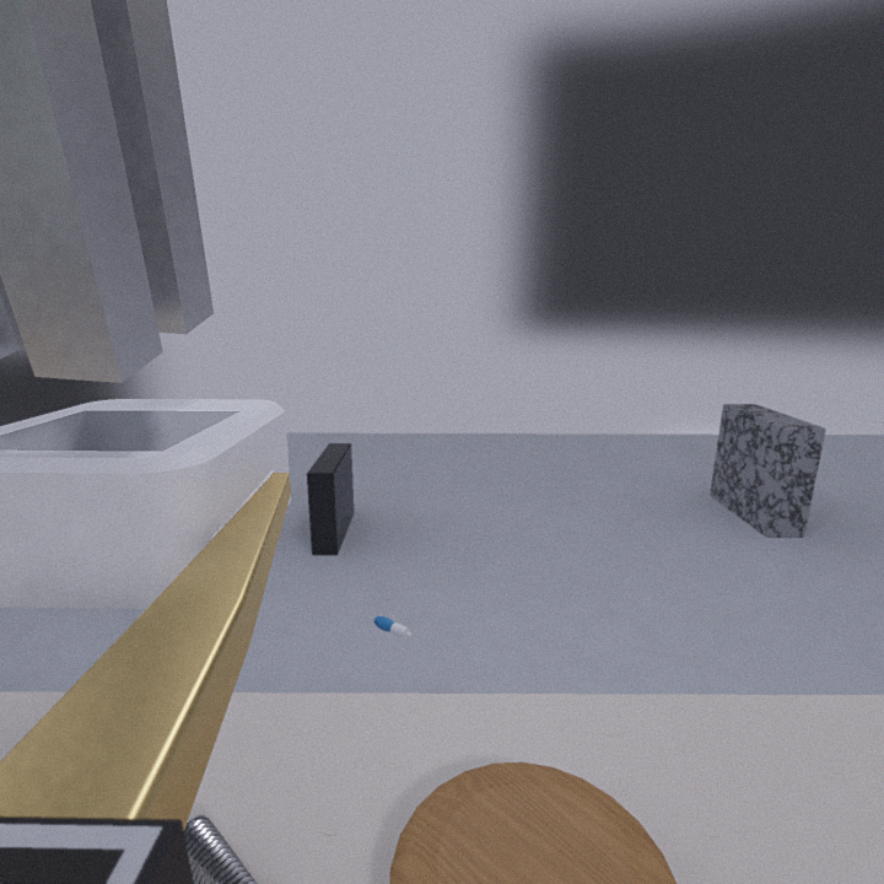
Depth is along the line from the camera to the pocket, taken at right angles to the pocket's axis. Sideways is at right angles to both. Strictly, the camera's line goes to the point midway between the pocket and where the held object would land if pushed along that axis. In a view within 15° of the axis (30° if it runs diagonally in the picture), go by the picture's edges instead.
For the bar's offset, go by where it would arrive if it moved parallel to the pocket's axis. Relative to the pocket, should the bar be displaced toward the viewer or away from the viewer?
Away from the viewer
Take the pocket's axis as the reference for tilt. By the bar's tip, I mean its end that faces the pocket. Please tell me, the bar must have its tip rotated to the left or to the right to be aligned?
To the left.
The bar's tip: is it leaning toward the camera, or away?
away
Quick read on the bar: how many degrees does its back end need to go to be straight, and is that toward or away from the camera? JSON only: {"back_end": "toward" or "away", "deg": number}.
{"back_end": "away", "deg": 15.3}
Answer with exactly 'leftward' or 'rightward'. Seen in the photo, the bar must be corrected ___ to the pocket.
rightward
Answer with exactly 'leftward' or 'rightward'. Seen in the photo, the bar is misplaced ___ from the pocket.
leftward
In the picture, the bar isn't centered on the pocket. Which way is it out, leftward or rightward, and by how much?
Leftward, 4 mm
